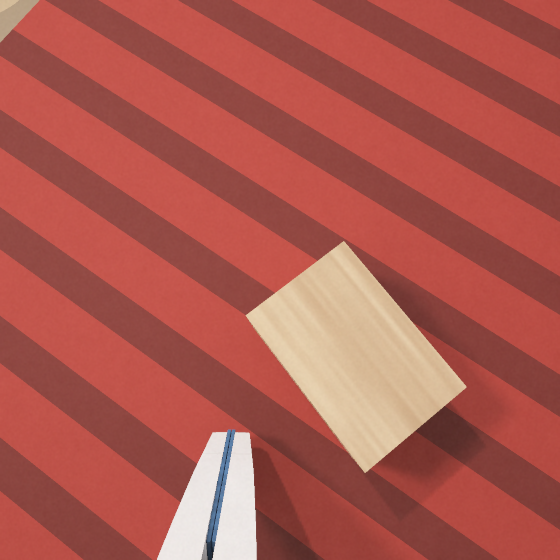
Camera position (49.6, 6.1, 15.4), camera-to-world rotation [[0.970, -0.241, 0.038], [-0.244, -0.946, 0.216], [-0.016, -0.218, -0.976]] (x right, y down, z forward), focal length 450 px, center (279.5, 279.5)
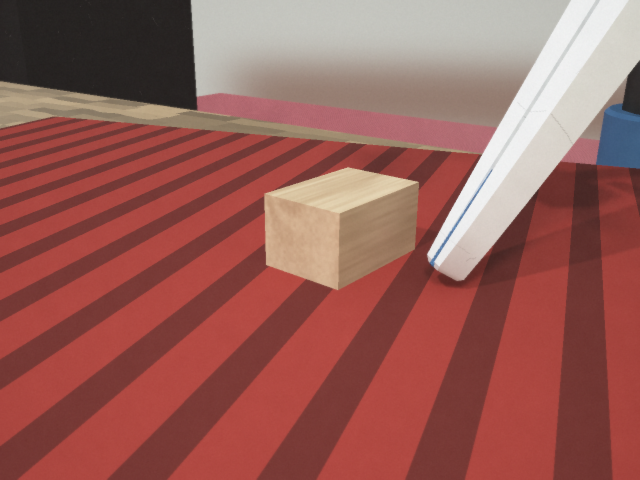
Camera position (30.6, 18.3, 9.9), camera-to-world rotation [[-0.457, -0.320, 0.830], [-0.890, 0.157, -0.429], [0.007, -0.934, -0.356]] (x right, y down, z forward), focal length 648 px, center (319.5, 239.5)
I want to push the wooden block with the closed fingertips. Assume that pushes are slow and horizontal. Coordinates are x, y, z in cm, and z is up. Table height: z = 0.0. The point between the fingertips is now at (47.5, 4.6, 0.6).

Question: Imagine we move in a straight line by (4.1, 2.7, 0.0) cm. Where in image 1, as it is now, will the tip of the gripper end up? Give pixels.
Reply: (335, 329)

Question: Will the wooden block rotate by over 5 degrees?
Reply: Yes
